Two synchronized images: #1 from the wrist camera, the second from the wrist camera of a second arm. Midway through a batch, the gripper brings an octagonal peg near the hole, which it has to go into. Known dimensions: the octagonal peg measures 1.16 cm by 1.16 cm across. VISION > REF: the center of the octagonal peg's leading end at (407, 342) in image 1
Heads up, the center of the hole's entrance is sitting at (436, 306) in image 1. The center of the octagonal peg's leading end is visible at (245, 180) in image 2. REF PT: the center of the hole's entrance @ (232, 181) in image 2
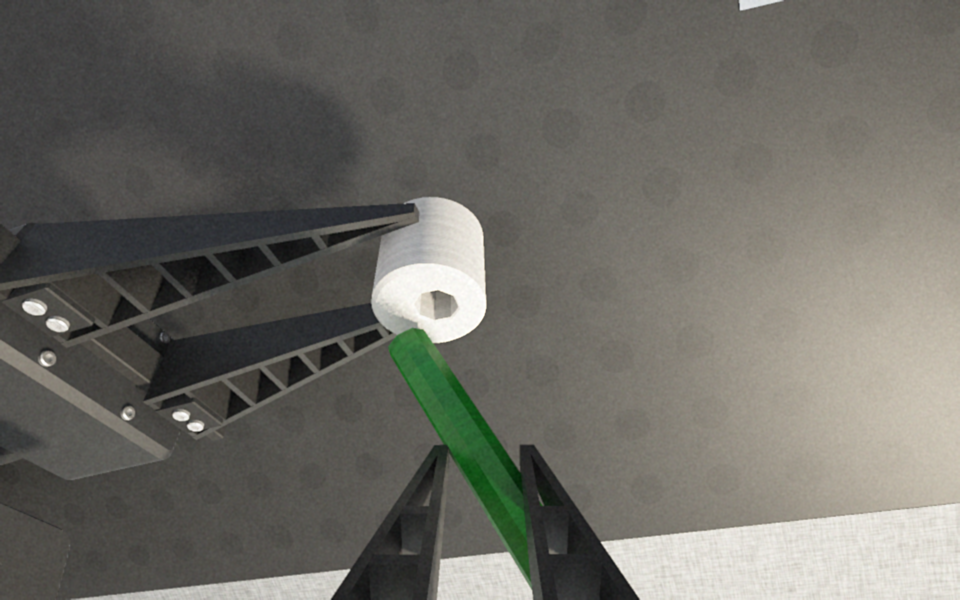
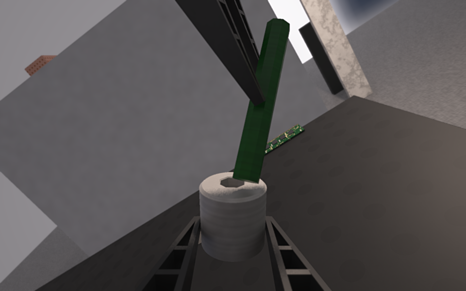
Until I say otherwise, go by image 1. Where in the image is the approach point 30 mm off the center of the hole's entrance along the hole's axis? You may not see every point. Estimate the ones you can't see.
(432, 394)
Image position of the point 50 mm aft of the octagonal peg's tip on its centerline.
(499, 486)
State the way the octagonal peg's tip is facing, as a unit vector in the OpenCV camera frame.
[-0.52, -0.66, 0.54]
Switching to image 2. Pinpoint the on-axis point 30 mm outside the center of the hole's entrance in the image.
(232, 122)
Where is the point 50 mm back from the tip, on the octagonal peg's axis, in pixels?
(267, 80)
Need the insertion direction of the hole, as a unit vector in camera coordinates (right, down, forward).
[0.00, 0.96, 0.28]
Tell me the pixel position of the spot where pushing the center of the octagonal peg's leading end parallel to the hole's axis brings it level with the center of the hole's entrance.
(245, 191)
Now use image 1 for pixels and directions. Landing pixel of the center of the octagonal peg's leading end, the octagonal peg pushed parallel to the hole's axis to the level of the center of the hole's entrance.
(408, 328)
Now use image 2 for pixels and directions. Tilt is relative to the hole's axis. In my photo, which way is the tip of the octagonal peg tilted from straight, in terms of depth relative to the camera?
Toward the camera
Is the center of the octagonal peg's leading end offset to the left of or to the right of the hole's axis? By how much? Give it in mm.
right, 6.3 mm
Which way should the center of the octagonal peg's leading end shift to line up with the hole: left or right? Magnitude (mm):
left, 6.3 mm
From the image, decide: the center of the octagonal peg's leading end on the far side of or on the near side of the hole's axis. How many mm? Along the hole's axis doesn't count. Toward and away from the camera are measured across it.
near side, 11.1 mm
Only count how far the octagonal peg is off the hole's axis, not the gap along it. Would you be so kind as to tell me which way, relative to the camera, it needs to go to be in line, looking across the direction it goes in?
Away from the camera
